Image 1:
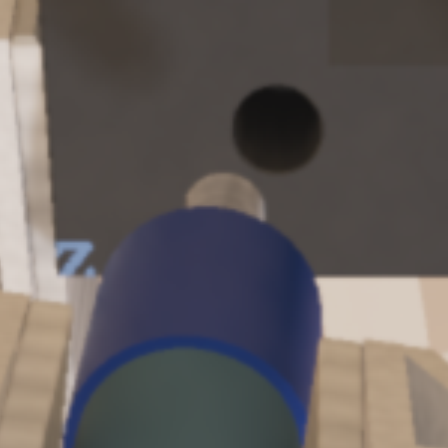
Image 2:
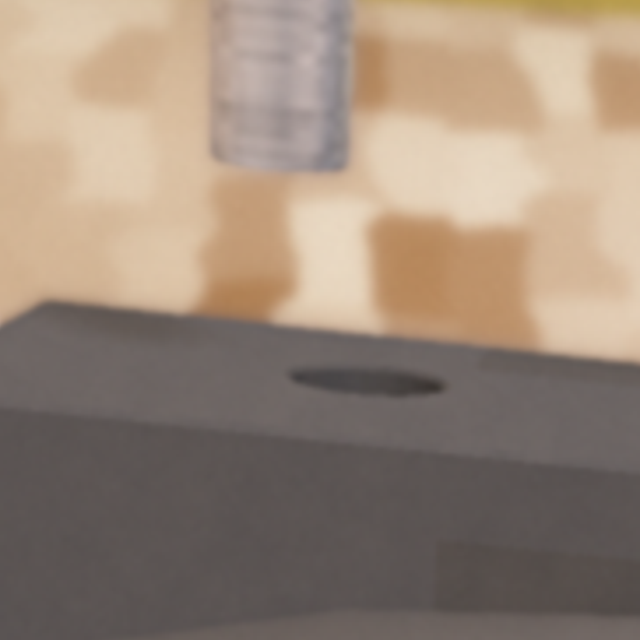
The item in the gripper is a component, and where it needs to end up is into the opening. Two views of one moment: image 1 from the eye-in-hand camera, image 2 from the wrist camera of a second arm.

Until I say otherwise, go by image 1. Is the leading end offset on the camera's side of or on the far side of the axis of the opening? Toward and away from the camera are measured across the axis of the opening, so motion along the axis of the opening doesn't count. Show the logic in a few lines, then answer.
Image 1: leading end at x=224, y=210, opening at x=276, y=129
Image 2: leading end at x=279, y=164, opening at x=368, y=379
Let g be the gap along the axis, d the offset away from image 1's camera, and s the offset to the right in image 1
s ≈ -2.3 mm
In image 1 it looks 4.3 mm out along the axis: 0.34 g + 0.94 d + 0.02 s = 4.3
In image 2 it looks 6.2 mm out along the axis: 0.98 g - 0.18 d - 0.05 s = 6.2
Solving: g = 6.6 mm, d = 2.2 mm
So: Far side

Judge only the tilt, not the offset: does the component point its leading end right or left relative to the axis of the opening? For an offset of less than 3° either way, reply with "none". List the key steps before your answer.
Leading end at x=224, y=210
20 mm back along its center line: x=200, y=375
If it were straight, that would be at x=203, y=375
The difference has a component of 3.5 px left
At about 22.11 px/mm, that's 3.5 / 22.11 = 0.2 mm
Its tail end leans asin(0.2 / 20) = 1° that way, so its leading end points right
So: none

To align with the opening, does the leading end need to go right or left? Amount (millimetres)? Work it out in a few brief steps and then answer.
Leading end at x=224, y=210, opening at x=276, y=129
Gap along the axis ≈ 6.6 mm
Pushed straight in, it lands at x=230, y=165
Its miss has a component of 42.1 px left
Scale that way ≈ 18.57 px/mm
Offset = 42.1 / 18.57 = 2.3 mm
So: Right, 2.3 mm

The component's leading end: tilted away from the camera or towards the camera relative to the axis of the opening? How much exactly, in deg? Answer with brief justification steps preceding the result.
If it were straight, the component would be seen about 22° from end-on
It's seen about 22° from end-on
Its tail end leans 22 - 22 = 0°
So: 0°
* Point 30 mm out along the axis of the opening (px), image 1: x=255, y=367
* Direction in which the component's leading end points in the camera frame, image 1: [0.02, -0.55, 0.83]
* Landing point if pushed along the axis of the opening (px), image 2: x=273, y=382
